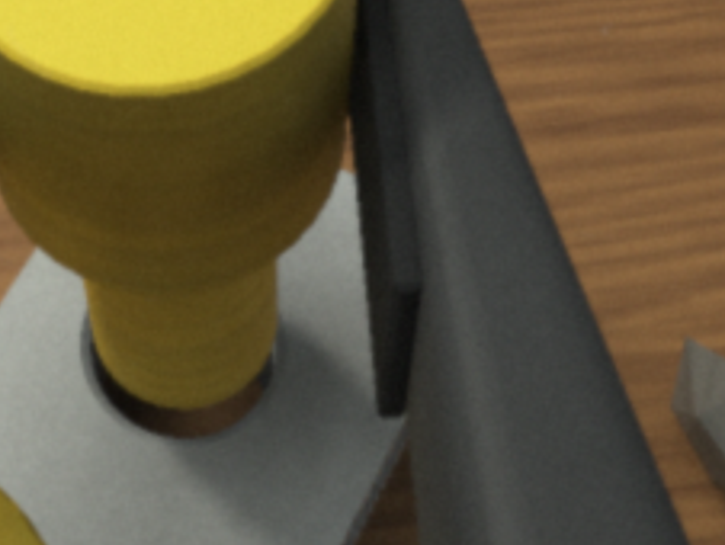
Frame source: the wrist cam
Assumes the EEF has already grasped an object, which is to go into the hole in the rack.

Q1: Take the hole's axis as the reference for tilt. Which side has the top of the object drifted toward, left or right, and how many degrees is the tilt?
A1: Left, 2.7°
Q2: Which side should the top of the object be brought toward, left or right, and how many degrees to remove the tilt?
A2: Right, 2.7°
